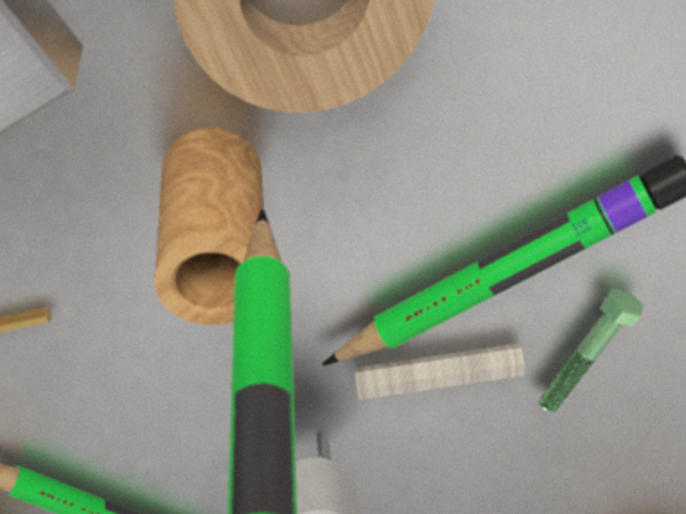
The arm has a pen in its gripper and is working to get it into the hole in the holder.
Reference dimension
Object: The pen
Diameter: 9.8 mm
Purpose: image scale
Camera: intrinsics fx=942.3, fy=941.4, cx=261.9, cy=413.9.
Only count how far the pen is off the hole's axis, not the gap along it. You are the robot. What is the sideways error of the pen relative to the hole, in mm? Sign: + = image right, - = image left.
+10.3 mm

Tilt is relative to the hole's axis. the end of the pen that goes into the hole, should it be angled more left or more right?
left

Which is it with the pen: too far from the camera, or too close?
Too close to the camera, 17.7 mm.

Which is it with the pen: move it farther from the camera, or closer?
Move it farther from the camera, 17.7 mm.

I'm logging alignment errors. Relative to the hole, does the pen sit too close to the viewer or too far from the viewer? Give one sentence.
It sits too close to the viewer.
